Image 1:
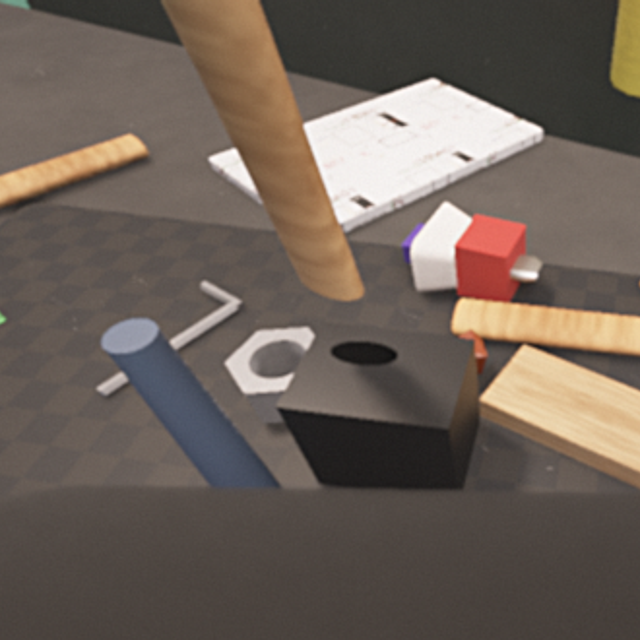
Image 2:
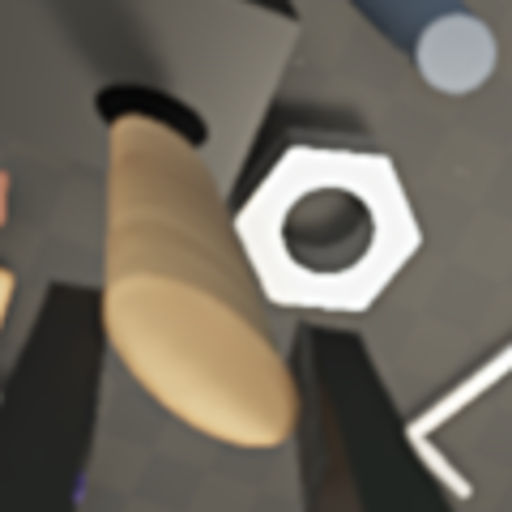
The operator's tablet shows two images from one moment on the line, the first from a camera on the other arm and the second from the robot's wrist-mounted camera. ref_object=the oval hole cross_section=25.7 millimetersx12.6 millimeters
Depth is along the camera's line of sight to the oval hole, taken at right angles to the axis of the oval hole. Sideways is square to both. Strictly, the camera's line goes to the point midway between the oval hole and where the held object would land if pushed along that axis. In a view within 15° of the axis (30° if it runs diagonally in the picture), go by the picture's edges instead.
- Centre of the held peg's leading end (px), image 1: (332, 284)
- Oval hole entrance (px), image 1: (364, 353)
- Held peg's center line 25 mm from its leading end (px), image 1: (302, 216)
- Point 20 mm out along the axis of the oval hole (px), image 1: (350, 309)
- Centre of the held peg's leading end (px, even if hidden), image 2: (165, 166)
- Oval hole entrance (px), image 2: (151, 117)
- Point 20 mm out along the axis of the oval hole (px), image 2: (148, 145)
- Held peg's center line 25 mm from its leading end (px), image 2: (171, 195)
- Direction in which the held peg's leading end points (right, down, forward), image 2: [-0.07, -0.33, 0.94]
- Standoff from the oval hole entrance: 29.3 mm
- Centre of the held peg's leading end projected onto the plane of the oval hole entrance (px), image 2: (168, 123)
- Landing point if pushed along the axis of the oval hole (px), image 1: (354, 352)
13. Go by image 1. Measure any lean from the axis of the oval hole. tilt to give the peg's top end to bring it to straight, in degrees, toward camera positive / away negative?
-6°
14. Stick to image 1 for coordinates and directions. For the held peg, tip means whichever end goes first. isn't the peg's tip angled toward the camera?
no
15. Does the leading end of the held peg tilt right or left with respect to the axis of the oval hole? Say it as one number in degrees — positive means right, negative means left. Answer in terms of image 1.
4
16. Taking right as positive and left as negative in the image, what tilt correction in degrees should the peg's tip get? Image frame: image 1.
-4°
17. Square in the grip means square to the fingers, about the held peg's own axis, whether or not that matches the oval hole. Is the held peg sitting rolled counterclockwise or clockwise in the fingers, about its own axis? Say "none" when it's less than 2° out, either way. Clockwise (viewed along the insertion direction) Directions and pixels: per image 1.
Clockwise
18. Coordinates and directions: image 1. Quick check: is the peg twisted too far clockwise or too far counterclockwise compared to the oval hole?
clockwise
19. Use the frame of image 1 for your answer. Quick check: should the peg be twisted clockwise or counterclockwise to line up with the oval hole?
counterclockwise
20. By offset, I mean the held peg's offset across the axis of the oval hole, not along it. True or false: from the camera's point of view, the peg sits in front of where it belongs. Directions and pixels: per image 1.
False
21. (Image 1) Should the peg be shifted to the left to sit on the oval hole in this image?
No
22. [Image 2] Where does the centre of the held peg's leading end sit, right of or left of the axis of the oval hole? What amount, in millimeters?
3.6 mm right
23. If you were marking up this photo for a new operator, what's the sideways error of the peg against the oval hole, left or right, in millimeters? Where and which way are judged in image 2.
Right, 3.6 mm
